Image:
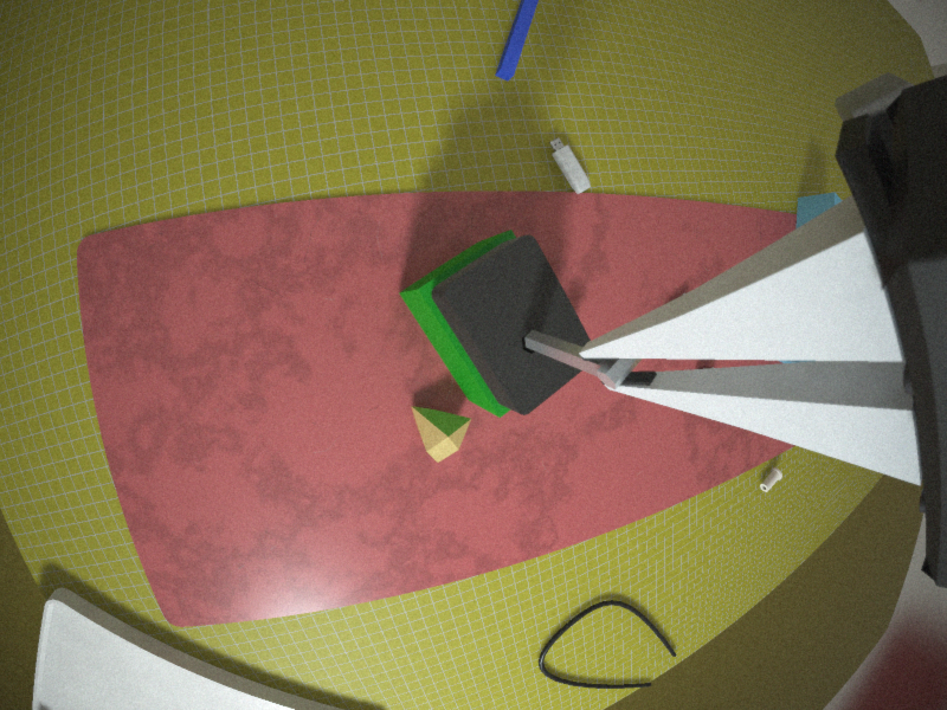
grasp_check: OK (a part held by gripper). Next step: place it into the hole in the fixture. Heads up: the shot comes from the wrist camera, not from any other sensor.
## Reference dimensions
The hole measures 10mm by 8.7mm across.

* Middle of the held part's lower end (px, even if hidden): (532, 339)
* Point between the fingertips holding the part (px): (595, 366)
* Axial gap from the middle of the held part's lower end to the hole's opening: 2 mm
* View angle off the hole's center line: 27°
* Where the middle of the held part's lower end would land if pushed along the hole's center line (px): (530, 339)
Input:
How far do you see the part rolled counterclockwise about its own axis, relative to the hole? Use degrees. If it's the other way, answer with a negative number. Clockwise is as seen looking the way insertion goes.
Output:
10
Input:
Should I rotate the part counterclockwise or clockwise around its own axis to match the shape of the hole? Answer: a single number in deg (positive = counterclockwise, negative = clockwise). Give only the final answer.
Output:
-10
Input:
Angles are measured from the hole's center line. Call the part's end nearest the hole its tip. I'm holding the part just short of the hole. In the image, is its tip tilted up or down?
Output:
Up
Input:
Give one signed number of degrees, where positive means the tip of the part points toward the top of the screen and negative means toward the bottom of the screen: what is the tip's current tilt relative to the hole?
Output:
7
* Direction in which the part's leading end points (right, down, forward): [-0.41, -0.22, 0.89]
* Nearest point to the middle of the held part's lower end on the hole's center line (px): (533, 343)
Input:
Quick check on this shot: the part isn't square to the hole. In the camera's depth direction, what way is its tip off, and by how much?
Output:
Toward the camera, 5°
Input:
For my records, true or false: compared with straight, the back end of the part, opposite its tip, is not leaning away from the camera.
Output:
False
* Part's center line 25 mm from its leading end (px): (565, 352)
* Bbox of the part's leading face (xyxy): [525, 331, 539, 348]
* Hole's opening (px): (531, 342)
